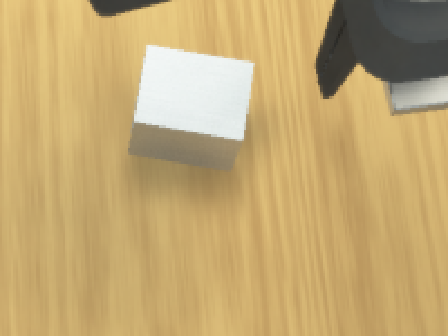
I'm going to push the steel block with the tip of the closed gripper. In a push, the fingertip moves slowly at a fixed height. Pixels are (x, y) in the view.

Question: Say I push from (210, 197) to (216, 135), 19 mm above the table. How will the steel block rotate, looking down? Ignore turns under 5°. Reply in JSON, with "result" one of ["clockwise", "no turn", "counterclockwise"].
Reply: {"result": "counterclockwise"}
